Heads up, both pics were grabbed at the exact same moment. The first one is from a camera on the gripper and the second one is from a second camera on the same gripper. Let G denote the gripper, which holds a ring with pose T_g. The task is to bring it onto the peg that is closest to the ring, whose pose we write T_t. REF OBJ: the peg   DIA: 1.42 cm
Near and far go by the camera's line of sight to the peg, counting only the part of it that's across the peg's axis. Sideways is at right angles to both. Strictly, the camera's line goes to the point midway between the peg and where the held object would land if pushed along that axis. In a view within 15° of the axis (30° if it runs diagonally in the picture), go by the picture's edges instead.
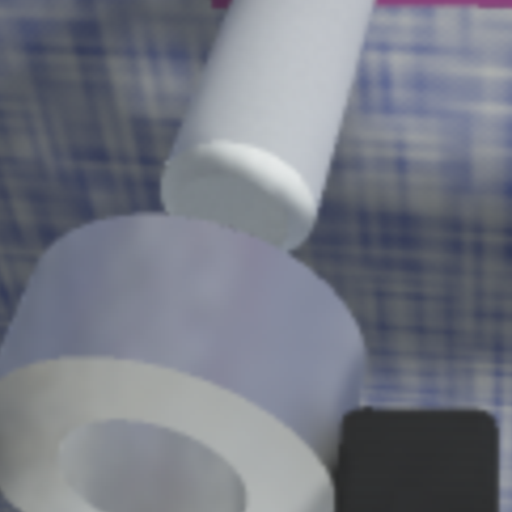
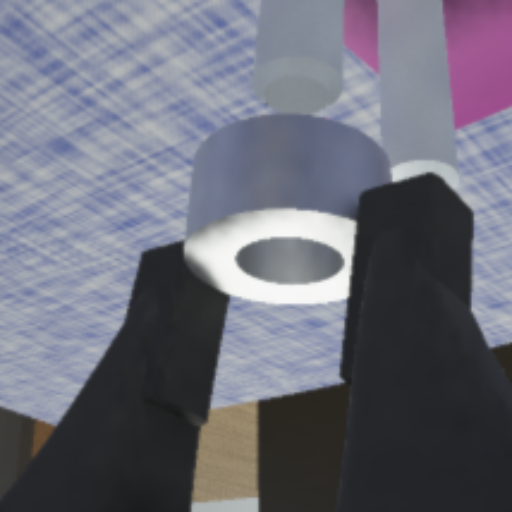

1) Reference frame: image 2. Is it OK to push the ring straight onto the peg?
Yes. It's lined up and straight, so guide it straight on.

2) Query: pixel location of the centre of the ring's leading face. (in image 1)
(194, 338)

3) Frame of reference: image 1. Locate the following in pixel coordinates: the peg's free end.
(231, 218)

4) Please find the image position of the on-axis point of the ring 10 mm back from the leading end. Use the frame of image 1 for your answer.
(164, 435)

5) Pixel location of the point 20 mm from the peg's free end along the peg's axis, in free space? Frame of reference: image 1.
(176, 395)

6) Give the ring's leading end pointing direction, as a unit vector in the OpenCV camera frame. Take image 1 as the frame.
[0.09, -0.69, 0.72]

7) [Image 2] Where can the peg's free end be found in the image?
(296, 96)

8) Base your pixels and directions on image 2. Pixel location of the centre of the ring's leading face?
(292, 171)

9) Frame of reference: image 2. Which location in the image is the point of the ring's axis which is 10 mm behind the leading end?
(290, 234)

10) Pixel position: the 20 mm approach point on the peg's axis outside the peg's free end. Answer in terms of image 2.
(292, 210)

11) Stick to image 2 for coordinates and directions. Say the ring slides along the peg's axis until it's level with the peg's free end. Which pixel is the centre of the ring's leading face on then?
(295, 95)

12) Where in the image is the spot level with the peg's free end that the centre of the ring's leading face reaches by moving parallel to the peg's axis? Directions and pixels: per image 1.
(232, 220)
